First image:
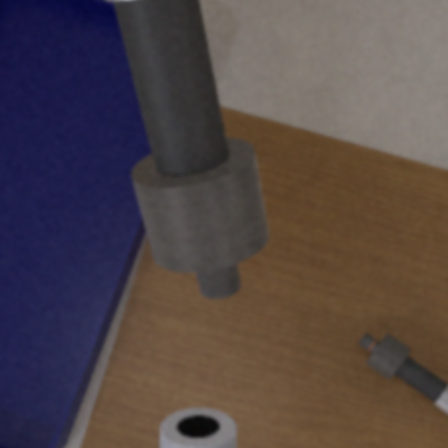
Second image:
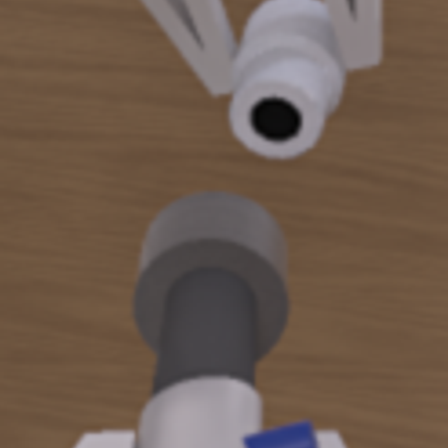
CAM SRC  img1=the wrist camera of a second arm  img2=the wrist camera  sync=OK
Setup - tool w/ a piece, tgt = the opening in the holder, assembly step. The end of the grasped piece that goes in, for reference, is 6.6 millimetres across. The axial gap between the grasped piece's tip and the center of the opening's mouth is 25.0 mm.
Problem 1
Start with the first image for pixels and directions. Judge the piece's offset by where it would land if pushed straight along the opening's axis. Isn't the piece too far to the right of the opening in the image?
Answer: Yes
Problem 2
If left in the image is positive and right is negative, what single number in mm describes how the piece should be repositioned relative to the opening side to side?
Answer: +4.1 mm
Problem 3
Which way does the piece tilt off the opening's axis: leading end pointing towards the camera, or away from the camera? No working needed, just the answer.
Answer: away
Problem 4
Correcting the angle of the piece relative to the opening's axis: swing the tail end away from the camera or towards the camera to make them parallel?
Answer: away
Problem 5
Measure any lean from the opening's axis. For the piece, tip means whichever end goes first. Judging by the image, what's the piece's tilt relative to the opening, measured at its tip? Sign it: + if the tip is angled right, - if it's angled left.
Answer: 11°
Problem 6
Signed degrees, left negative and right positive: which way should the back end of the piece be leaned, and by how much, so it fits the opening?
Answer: +11°
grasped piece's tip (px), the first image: (221, 288)
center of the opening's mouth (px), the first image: (198, 426)
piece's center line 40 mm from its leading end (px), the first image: (161, 19)
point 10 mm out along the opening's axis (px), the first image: (196, 374)
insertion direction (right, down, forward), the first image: [-0.01, 0.88, 0.47]
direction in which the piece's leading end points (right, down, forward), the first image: [0.17, 0.80, 0.57]
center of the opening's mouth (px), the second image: (275, 119)
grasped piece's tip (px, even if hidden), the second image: (217, 229)
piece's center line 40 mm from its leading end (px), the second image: (203, 395)
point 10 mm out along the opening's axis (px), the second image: (265, 158)
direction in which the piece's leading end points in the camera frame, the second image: [-0.03, -0.44, 0.90]
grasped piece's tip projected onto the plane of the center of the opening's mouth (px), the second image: (249, 127)
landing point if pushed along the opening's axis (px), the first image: (222, 425)
